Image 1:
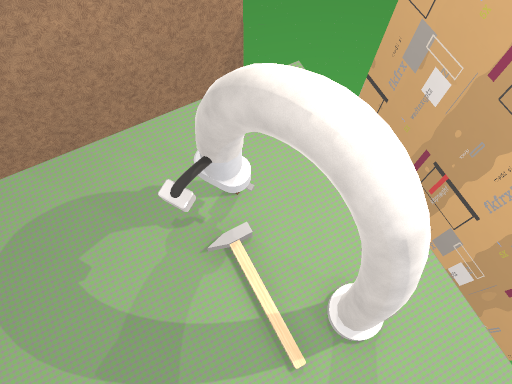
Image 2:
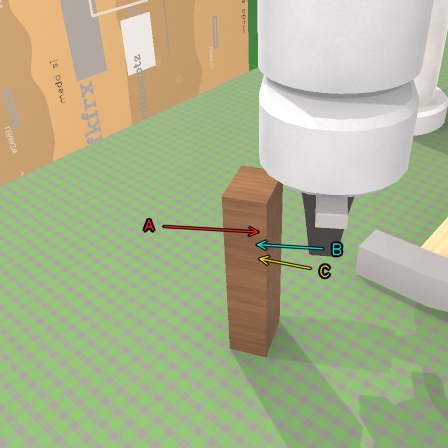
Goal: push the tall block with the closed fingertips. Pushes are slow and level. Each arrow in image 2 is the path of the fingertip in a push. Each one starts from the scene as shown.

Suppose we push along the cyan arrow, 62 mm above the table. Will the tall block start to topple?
Yes

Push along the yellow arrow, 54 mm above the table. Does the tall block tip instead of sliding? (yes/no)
yes
